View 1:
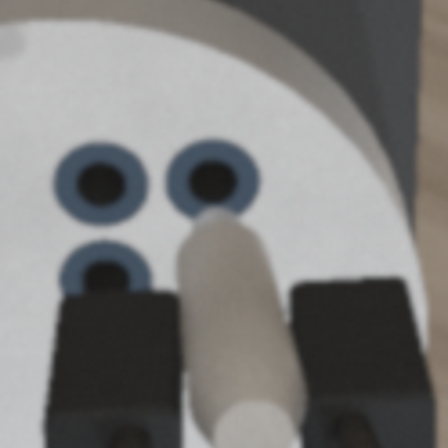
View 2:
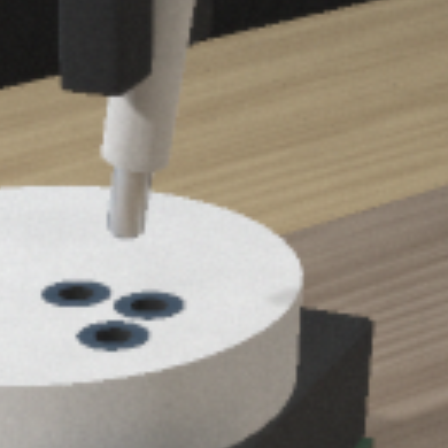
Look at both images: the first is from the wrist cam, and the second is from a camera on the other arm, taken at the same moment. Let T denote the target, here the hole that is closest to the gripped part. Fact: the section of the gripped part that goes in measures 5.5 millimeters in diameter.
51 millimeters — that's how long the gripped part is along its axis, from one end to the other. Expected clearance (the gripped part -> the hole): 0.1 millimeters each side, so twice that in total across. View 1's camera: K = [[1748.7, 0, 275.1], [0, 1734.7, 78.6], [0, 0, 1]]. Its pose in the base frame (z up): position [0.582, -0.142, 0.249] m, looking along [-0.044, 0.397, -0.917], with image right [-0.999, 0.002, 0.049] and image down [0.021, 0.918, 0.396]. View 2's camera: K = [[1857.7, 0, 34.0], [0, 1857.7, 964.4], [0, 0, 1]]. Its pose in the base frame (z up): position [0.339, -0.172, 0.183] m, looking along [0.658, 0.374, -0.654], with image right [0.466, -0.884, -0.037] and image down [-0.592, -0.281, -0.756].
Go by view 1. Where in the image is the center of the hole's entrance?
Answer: (212, 181)
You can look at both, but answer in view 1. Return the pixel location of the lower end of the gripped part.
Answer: (216, 230)
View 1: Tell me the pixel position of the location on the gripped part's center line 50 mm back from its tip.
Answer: (253, 432)
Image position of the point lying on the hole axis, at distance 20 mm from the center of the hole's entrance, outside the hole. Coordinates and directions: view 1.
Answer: (215, 269)
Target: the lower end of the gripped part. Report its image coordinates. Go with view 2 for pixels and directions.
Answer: (124, 233)
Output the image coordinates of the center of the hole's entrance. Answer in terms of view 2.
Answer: (113, 335)
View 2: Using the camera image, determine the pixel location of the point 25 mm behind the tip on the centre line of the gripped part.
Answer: (150, 52)
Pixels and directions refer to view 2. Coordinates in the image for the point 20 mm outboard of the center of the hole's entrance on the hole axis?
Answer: (112, 197)
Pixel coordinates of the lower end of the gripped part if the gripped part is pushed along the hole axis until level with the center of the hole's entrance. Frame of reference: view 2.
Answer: (124, 338)
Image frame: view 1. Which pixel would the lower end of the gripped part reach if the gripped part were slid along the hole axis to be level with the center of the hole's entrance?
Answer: (214, 166)
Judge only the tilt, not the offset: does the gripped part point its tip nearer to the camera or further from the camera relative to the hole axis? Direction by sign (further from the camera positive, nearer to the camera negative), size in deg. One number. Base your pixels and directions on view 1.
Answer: 10
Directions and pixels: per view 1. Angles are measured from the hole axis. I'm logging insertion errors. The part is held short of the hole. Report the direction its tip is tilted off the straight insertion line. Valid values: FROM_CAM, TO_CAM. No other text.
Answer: FROM_CAM
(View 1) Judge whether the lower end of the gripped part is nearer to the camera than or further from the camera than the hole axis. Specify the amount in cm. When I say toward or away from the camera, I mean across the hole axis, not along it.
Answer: Nearer, 0.20 cm
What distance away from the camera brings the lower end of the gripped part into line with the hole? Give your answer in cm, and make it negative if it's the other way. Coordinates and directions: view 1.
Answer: 0.20
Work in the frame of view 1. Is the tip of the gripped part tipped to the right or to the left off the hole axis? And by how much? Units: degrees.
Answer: Left, 3 degrees
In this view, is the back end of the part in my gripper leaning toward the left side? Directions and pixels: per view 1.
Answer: No
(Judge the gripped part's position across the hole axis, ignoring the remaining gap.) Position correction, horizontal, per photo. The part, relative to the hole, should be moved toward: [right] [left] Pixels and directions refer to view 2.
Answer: Left
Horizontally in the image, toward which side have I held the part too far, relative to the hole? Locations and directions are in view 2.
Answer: The right.
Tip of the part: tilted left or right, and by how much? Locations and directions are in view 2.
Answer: Left by 8°
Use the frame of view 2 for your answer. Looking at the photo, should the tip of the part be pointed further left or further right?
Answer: It should be pointed further right.
